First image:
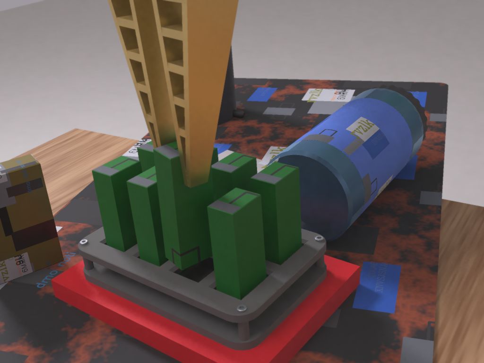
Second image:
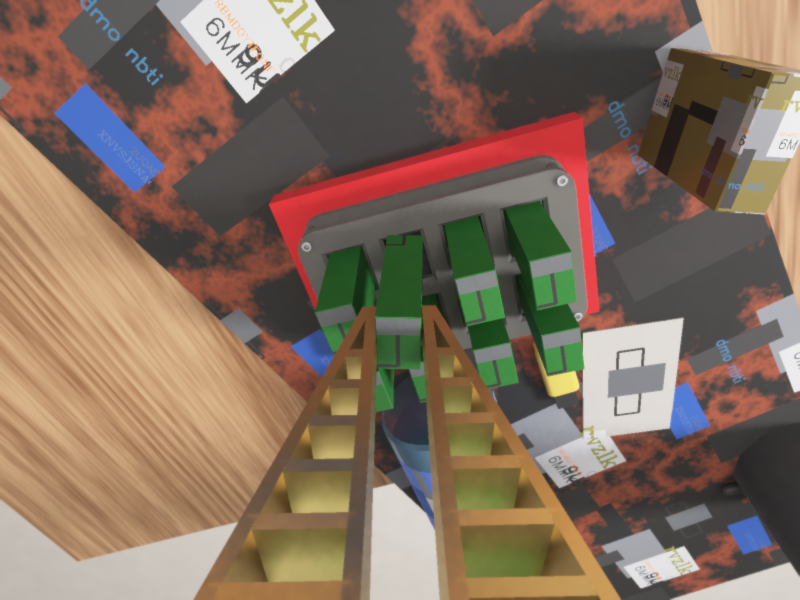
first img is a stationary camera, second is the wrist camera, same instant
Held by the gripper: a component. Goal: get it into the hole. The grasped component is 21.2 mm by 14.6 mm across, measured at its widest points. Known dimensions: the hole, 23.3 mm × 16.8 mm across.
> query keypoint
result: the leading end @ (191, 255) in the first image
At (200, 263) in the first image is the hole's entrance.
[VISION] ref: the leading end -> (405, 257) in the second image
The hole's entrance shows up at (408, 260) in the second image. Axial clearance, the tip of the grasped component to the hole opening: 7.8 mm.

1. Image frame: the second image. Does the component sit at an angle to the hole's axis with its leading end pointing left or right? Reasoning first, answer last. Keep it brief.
Leading end at (405, 257)
50 mm back along its center line: (399, 326)
If it were straight, that would be at (406, 325)
The difference has a component of 6.7 px left
At about 2.94 px/mm, that's 6.7 / 2.94 = 2.3 mm
Its rear end leans asin(2.3 / 50) = 3° that way, so its leading end points right
So: right
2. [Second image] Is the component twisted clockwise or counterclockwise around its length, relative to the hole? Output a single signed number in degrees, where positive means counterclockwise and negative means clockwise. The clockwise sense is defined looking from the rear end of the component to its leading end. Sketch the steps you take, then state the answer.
Across its leading end, its midline runs from (388, 257) to (422, 257)
Matched to the hole, that would run from (388, 261) to (422, 253)
So it's rolled about 15° clockwise
So: -15
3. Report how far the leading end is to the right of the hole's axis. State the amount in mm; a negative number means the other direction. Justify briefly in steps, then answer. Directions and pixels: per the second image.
Leading end at (405, 257), hole at (408, 260)
Gap along the axis ≈ 7.8 mm
Pushed straight in, it lands at (405, 249)
Its miss has a component of 3.2 px left
Scale that way ≈ 2.28 px/mm
Offset = 3.2 / 2.28 = 1.4 mm
So: -1.4
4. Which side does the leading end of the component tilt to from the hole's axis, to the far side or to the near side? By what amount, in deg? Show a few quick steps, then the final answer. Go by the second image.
Leading end at (405, 257)
50 mm back along its center line: (399, 326)
If it were straight, that would be at (406, 325)
The difference has a component of 1.4 px to the far side
At about 2.42 px/mm, that's 1.4 / 2.42 = 0.6 mm
Its rear end leans asin(0.6 / 50) = 1° that way, so its leading end points to the near side
So: near side, 1°
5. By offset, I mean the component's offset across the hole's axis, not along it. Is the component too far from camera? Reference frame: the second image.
No
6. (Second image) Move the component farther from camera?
Yes
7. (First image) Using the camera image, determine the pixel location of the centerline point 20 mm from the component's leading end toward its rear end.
(188, 221)
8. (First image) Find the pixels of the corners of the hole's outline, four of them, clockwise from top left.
(172, 269), (202, 247), (227, 256), (198, 279)
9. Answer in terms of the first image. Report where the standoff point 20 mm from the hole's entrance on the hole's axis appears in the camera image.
(196, 229)
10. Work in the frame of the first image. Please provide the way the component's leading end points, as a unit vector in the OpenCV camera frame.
[0.04, 0.88, 0.47]
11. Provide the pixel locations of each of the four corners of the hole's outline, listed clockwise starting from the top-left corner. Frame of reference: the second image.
(382, 242), (420, 232), (433, 278), (397, 286)
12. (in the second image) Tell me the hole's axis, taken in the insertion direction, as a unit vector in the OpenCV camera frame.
[0.00, -0.53, 0.85]
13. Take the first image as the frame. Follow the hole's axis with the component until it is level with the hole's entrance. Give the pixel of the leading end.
(193, 268)
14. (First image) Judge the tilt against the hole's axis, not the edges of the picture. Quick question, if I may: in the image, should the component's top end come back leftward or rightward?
It should come back 2° leftward.
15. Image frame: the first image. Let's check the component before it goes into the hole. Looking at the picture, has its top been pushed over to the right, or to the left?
Right
